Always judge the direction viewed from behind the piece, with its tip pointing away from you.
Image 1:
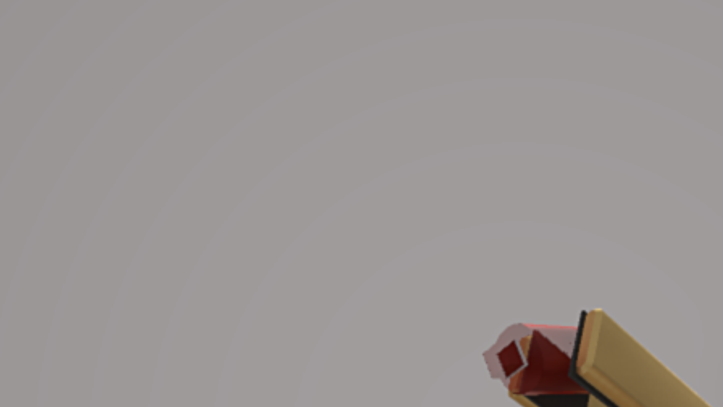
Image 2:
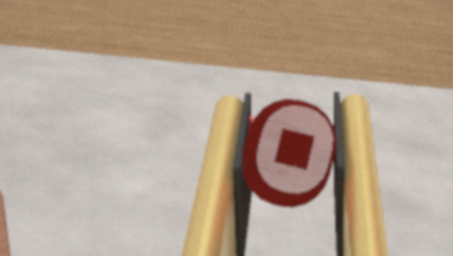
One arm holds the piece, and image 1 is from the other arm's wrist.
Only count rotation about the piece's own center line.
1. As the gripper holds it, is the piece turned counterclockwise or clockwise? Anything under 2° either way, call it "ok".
Clockwise
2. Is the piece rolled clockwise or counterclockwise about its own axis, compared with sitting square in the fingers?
Clockwise
